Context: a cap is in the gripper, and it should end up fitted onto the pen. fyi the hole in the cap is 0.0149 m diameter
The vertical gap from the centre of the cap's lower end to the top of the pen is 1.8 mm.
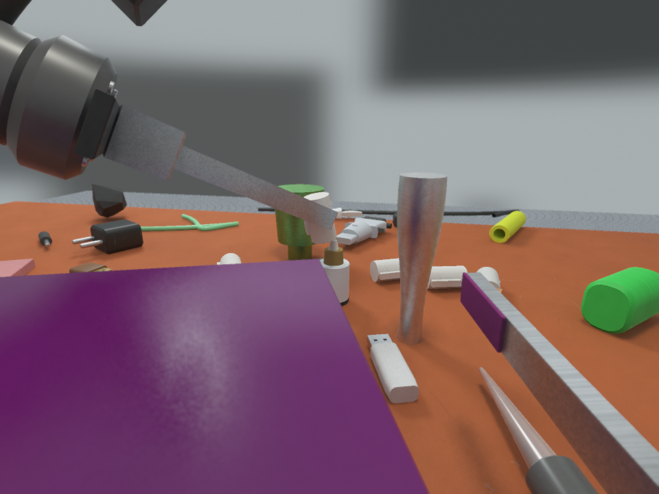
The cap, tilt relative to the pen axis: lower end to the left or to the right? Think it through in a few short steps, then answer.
Lower end at (324, 238)
20 mm back along its center line: (318, 210)
If it were straight, that would be at (324, 208)
The difference has a component of 5.8 px to the left
At about 1.57 px/mm, that's 5.8 / 1.57 = 3.7 mm
Its top leans asin(3.7 / 20) = 11° that way, so its lower end points to the right
=> right
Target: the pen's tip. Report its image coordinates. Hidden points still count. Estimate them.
(333, 240)
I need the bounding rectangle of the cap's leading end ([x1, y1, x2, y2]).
[311, 234, 336, 244]
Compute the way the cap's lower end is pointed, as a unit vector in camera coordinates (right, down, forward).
[0.18, 0.91, 0.38]
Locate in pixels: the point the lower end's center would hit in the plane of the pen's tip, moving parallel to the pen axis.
(324, 241)
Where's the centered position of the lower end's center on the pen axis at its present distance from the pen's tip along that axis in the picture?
(333, 237)
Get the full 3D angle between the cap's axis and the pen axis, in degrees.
12°
